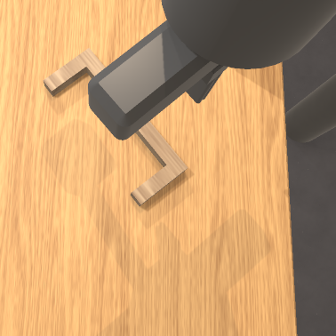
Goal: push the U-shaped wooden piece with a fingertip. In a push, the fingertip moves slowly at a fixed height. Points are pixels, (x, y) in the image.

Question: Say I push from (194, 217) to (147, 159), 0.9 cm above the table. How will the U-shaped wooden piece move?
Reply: It slides along with almost no turn.
